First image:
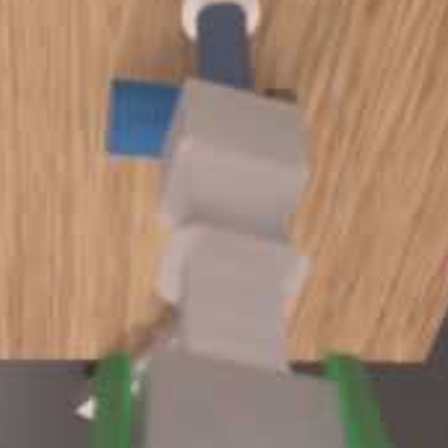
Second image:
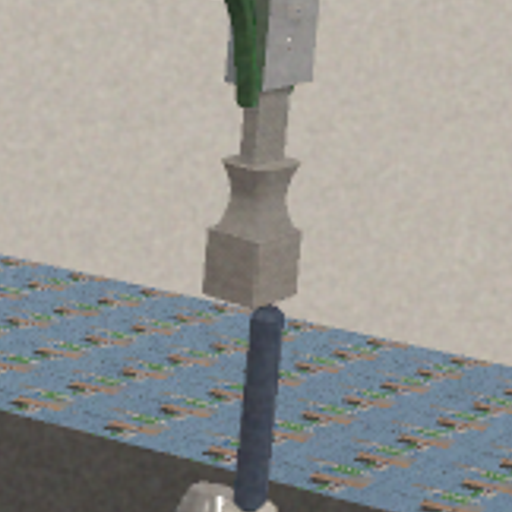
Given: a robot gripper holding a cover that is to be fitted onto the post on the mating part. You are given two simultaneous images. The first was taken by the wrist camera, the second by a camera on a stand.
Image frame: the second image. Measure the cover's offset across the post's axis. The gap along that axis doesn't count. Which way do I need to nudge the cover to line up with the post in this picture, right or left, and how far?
Right, 5.6 mm

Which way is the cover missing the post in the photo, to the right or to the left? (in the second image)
It's missing it to the left.

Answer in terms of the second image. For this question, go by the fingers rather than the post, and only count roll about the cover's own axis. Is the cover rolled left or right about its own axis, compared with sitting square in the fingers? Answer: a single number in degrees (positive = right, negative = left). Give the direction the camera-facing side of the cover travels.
-14.4

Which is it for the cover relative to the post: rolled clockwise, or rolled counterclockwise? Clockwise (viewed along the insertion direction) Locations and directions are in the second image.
clockwise

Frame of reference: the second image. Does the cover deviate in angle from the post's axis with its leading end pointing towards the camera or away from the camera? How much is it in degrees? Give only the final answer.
away, 1.4°

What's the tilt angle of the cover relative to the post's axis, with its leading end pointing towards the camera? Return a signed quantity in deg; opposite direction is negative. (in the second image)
-1.4

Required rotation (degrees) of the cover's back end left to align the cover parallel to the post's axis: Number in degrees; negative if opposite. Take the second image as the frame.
-0.3

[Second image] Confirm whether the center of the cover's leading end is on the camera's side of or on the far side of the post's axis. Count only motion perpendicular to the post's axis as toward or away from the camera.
far side
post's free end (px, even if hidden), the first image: x=227, y=152
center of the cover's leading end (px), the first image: x=230, y=133
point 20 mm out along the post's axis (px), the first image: x=230, y=222
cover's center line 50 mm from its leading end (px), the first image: x=232, y=344
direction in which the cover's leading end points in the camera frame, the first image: [0.05, -0.68, 0.73]
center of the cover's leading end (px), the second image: x=249, y=294
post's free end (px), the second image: x=268, y=307
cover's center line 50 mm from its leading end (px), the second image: x=265, y=112
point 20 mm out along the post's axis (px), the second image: x=275, y=234
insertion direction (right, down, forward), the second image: [-0.10, 0.99, 0.04]
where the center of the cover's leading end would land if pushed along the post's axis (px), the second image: x=248, y=303
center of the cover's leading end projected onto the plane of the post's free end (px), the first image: x=229, y=125
